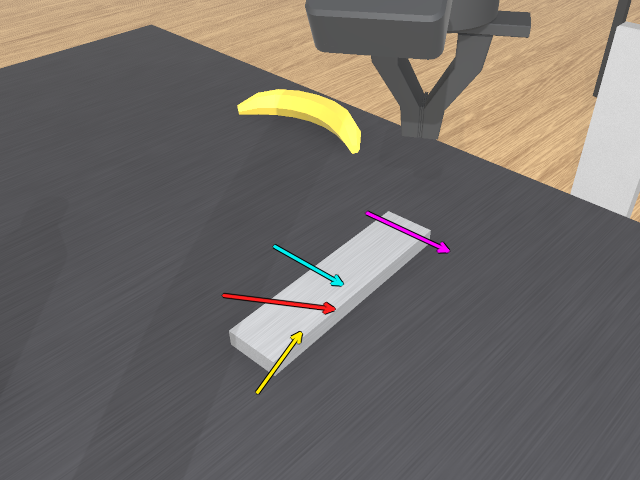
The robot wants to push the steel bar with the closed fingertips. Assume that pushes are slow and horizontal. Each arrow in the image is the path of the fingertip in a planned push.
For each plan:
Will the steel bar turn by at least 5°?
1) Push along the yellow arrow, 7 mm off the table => No
